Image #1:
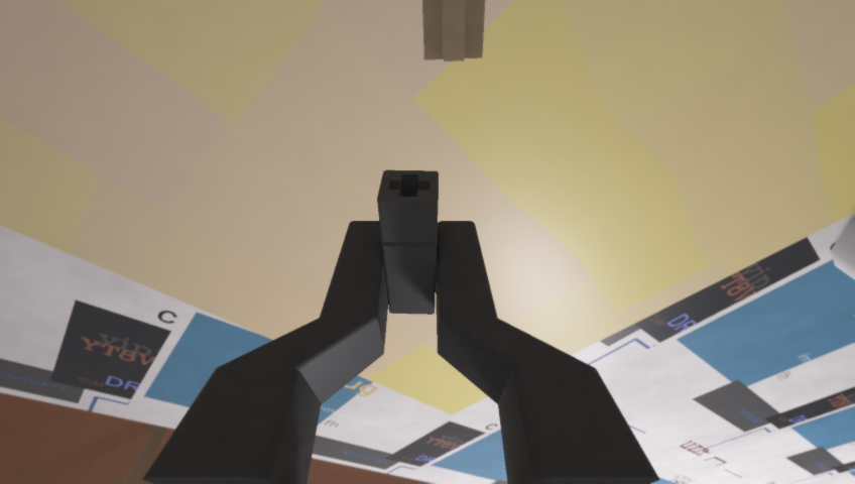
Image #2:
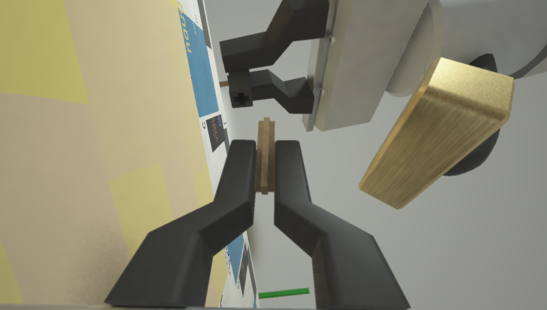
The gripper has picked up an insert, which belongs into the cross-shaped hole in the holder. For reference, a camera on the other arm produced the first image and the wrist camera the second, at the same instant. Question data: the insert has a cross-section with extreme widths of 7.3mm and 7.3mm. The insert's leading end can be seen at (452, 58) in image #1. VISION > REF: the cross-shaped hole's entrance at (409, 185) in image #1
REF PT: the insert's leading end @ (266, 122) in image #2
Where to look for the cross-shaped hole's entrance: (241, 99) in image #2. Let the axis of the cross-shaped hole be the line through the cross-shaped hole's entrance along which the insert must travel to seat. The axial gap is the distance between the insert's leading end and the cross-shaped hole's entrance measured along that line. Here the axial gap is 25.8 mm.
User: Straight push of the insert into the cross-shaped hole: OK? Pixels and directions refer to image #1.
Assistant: Not yet. Swing the insert's rear end 2° right and 8° towards the camera, pivoting on its tip. Shift the insert 6.8 mm left and 11.2 mm away from the camera. Then guide it straight in.
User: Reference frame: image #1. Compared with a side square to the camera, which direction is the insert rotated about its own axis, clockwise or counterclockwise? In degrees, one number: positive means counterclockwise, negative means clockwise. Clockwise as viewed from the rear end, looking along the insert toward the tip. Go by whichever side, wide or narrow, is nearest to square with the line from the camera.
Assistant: 2
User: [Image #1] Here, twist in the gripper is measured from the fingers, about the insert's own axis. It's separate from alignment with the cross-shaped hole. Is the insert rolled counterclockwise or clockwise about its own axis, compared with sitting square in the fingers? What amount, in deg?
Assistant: 0°
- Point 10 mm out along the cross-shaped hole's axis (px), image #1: (407, 137)
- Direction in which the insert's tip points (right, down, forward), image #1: [0.03, 0.83, 0.56]
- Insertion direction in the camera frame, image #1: [0.00, 0.74, 0.67]
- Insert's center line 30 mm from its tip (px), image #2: (264, 183)
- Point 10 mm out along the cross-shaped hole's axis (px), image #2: (242, 112)
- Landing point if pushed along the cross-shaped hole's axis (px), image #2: (261, 86)
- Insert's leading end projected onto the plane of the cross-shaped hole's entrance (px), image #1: (444, 218)
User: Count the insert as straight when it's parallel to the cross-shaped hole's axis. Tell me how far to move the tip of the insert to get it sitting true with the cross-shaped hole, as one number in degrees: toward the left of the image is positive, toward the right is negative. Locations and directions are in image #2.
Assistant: 8°
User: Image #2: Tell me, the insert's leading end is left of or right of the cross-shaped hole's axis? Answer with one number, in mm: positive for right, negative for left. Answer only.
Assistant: 11.1
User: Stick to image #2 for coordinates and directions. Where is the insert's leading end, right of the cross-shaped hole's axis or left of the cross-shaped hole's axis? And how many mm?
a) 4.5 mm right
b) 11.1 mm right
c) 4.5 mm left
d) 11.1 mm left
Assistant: b
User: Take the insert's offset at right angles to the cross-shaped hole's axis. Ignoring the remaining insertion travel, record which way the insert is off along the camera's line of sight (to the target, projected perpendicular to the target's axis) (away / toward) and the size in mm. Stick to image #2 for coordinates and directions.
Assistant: Toward, 7.0 mm
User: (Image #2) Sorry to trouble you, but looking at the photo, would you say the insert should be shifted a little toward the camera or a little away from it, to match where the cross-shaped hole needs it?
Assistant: away
